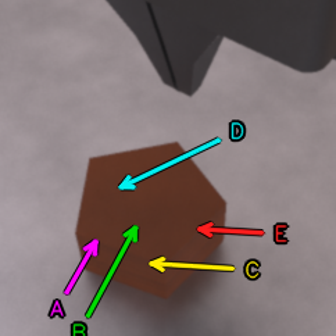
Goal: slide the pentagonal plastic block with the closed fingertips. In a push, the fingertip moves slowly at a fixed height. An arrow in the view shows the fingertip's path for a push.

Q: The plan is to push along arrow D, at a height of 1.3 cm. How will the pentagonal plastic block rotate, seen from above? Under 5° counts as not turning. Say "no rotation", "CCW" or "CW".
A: CCW
